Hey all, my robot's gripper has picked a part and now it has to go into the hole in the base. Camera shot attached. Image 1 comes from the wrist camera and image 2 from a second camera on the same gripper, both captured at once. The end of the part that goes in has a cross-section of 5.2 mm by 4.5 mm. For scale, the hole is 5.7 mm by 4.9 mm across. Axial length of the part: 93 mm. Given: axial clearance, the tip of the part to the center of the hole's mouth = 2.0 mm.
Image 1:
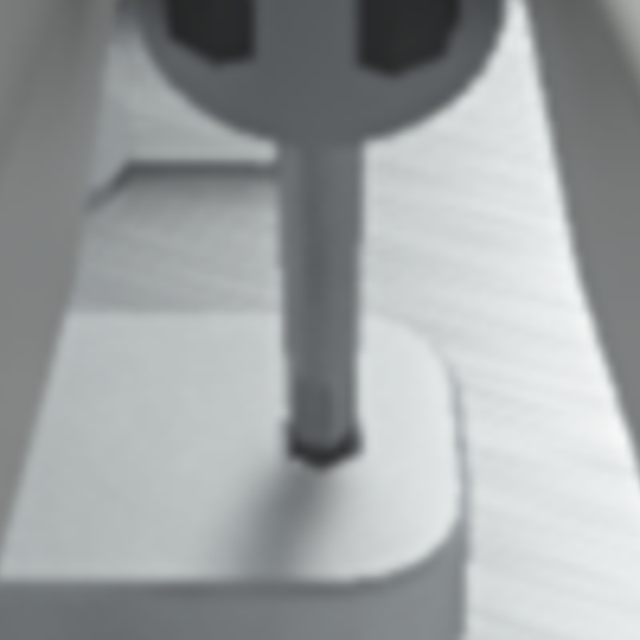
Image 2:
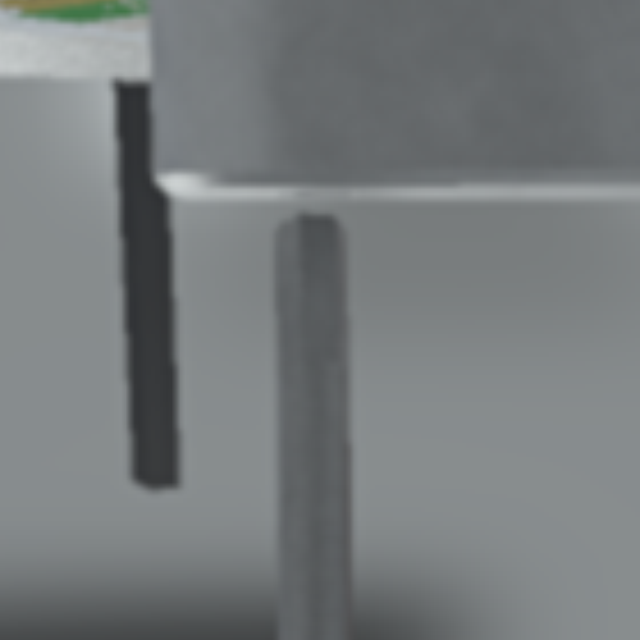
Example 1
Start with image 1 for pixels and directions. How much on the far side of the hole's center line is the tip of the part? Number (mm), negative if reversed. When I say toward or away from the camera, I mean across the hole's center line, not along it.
0.0
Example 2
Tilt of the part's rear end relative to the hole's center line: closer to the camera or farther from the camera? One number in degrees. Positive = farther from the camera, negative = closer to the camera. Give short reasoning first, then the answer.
If it were straight, the part would be seen about 47° from end-on
It's seen about 26° from end-on
Its rear end leans 47 - 26 = 21° closer to the camera, so its tip points farther from the camera
=> -21
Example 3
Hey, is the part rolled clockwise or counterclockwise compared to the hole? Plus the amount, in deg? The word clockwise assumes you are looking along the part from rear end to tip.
Hard to tell from this view: probably between 8 deg clockwise and 21 deg counterclockwise. A closer look or another angle would help.
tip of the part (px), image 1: (321, 416)
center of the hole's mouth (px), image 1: (321, 437)
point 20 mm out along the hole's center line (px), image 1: (321, 210)
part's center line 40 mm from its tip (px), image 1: (321, 98)
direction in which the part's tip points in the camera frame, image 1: [0.01, 0.65, 0.76]
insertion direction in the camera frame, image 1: [0.00, 0.89, 0.46]
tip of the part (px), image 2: (311, 226)
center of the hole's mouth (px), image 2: (311, 194)
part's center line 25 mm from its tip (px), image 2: (315, 592)
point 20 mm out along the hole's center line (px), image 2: (311, 495)
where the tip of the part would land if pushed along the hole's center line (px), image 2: (311, 194)
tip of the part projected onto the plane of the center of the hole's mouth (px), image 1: (321, 437)
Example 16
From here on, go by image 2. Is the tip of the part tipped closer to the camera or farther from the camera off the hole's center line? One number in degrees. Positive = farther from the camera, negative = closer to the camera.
22
